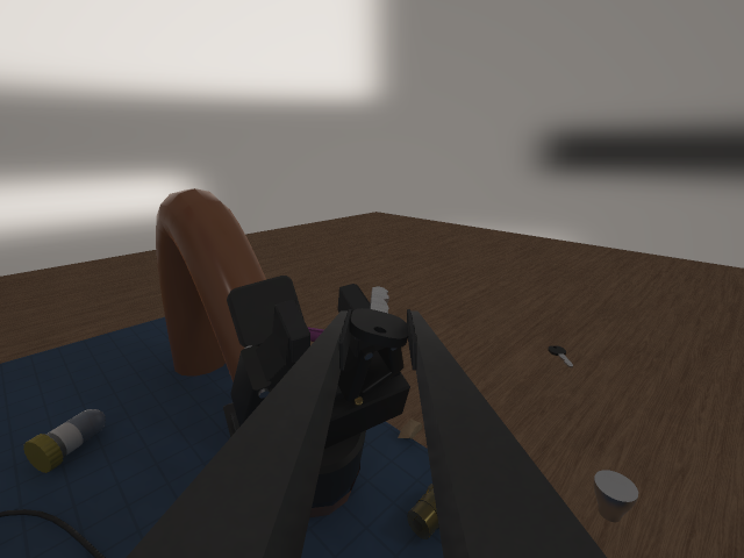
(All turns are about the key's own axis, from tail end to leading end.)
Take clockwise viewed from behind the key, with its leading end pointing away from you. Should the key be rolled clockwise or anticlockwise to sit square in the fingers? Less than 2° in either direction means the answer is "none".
anticlockwise
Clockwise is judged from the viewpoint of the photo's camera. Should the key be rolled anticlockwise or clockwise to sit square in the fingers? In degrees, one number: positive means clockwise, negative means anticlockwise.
-15
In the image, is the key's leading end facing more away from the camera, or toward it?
away
